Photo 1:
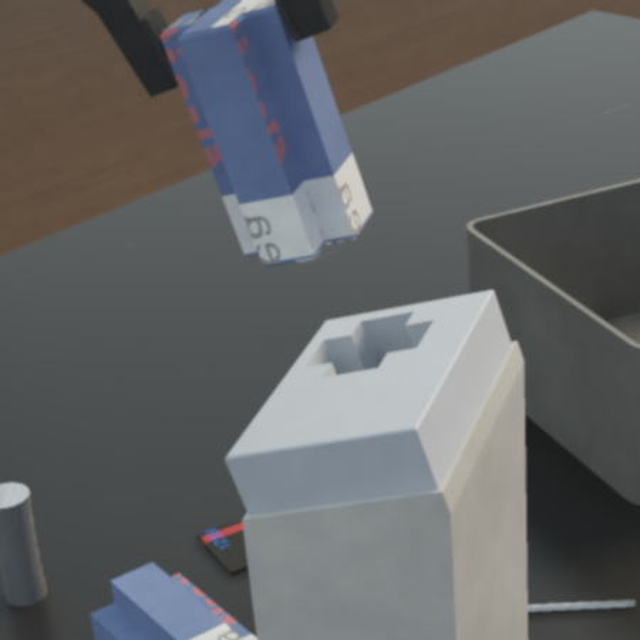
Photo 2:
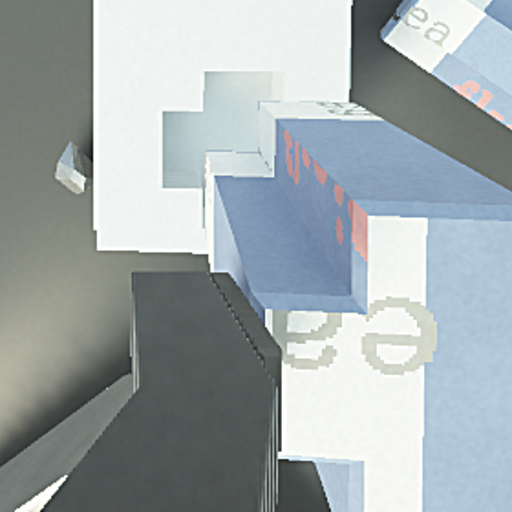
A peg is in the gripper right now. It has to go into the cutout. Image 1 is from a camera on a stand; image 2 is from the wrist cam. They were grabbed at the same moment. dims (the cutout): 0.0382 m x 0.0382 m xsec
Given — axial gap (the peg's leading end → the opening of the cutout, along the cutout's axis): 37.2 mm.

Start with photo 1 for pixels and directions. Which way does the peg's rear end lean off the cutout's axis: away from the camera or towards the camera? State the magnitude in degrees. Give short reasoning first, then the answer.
If it were straight, the peg would be seen about 73° from end-on
It's seen about 71° from end-on
Its rear end leans 73 - 71 = 2° towards the camera, so its tip points away from the camera
Answer: 2° towards

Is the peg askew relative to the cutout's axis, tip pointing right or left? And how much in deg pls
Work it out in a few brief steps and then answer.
Tip at [310, 238]
50 mm back along its center line: [252, 79]
If it were straight, that would be at [250, 78]
The difference has a component of 2.3 px right
At about 3.53 px/mm, that's 2.3 / 3.53 = 0.7 mm
Its rear end leans asin(0.7 / 50) = 1° that way, so its tip points left
Answer: 1° left

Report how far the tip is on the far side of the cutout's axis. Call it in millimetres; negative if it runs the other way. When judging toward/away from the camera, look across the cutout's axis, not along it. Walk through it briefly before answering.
Photo 1: tip at [310, 238], cutout at [369, 343]
Photo 2: tip at [303, 196], cutout at [242, 151]
Let g be the gap along the axis, d the offset away from photo 1's camera, and s the offset to the right in photo 1
s ≈ -5.4 mm
In photo 1 it looks 35.5 mm out along the axis: 0.93 g + 0.36 d = 35.5
In photo 2 it looks 12.6 mm out along the axis: 0.27 g + 0.96 d - 0.08 s = 12.6
Solving: g = 37.3 mm, d = 2.2 mm
Answer: 2.2

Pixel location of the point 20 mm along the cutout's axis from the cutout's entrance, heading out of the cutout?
[347, 285]

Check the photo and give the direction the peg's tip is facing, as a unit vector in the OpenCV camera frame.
[0.27, 0.84, 0.47]

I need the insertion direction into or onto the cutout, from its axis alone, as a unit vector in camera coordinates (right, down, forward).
[0.29, 0.85, 0.43]

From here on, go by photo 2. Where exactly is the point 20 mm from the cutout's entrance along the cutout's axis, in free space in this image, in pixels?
[256, 173]

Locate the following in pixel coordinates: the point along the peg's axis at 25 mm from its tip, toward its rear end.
[334, 239]

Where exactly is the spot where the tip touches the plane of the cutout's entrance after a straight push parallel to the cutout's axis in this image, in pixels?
[267, 149]

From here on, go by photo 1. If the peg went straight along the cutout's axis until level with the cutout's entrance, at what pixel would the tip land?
[351, 347]

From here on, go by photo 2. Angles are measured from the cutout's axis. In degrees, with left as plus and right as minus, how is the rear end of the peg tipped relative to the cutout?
+2°

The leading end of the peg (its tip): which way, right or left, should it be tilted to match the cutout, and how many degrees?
Left, 2°

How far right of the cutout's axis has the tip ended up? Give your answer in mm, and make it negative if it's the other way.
5.8

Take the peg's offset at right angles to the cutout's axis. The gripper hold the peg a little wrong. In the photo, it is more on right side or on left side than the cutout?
Right side
